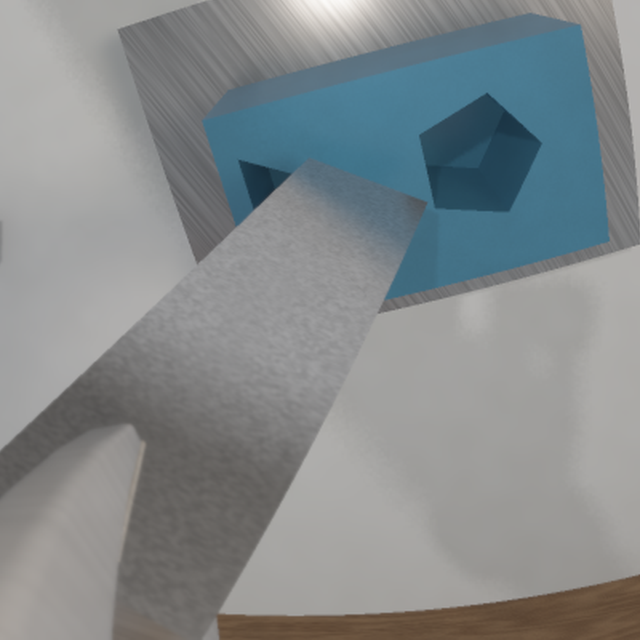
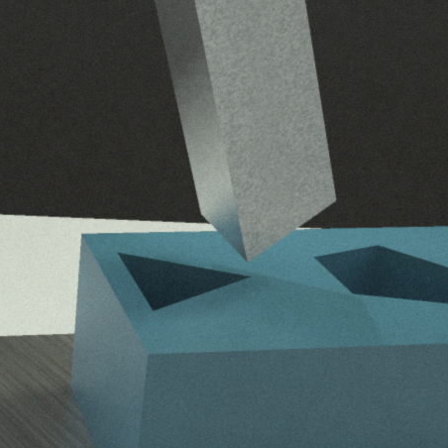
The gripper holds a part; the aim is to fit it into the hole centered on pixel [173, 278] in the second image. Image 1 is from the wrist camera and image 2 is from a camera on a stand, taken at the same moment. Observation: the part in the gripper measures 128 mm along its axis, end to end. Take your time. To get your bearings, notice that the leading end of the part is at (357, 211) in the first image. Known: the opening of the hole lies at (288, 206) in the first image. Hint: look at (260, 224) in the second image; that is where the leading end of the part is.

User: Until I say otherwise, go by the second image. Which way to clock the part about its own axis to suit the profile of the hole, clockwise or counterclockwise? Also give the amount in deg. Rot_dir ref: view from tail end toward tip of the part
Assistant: 0°

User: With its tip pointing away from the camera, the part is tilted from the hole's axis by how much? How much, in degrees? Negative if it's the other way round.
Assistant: +6

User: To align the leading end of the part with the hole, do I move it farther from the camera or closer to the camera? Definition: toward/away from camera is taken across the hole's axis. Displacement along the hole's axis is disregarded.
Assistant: closer

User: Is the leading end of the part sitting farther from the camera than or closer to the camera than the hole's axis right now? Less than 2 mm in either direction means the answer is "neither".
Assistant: farther

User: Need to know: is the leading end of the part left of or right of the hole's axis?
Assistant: right

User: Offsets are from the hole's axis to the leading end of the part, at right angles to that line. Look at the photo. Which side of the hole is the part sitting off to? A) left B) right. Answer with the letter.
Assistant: B

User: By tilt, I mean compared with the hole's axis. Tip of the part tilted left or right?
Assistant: Right

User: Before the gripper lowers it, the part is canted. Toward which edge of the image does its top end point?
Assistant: Left
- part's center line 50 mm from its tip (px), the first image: (293, 304)
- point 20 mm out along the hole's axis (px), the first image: (283, 232)
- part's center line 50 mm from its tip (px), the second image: (223, 32)
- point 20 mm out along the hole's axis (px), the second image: (181, 205)
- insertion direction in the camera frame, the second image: [-0.03, 0.92, 0.40]
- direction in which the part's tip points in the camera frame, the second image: [0.28, 0.87, 0.40]
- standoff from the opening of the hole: 14.8 mm
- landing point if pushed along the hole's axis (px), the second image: (252, 278)
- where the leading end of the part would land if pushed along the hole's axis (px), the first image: (356, 193)

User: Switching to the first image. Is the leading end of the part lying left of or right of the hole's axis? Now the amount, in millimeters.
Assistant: right, 20.2 mm

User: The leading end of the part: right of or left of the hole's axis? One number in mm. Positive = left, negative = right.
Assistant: -20.2
